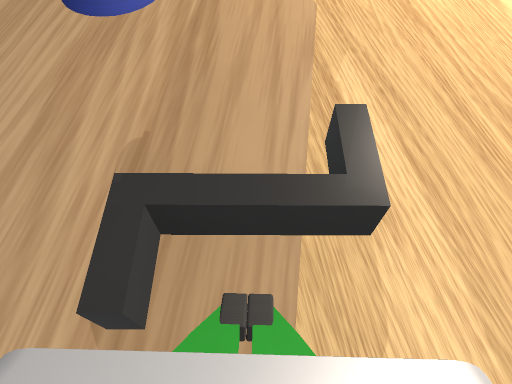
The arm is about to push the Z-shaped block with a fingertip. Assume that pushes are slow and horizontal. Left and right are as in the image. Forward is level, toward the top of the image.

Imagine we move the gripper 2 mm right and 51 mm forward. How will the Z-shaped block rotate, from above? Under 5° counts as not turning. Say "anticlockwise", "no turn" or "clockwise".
no turn

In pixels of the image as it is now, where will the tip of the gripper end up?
[252, 193]

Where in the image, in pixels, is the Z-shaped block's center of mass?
[249, 205]

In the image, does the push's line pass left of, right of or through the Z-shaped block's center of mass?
Through it

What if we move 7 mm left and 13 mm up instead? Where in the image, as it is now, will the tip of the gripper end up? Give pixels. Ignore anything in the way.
[229, 291]

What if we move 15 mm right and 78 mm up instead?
[313, 205]

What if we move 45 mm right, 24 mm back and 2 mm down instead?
[367, 366]

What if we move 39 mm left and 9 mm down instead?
[156, 305]
